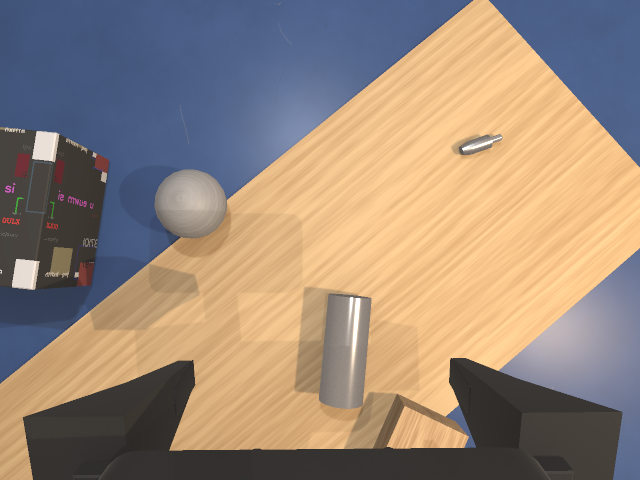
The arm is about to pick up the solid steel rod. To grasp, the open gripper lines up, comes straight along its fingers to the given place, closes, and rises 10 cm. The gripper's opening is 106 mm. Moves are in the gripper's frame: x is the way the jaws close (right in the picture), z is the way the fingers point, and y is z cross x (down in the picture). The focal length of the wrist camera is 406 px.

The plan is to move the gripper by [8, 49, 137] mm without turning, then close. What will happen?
It's held firmly, and lifts cleanly.

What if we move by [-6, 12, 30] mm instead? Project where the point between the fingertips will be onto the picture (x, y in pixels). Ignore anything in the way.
[309, 363]

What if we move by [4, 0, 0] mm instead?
[330, 371]

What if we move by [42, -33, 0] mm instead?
[427, 294]

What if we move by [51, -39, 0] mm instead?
[450, 280]

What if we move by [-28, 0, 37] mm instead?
[266, 335]

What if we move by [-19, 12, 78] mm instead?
[290, 324]

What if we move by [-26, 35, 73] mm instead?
[279, 363]

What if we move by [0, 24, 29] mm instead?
[322, 385]
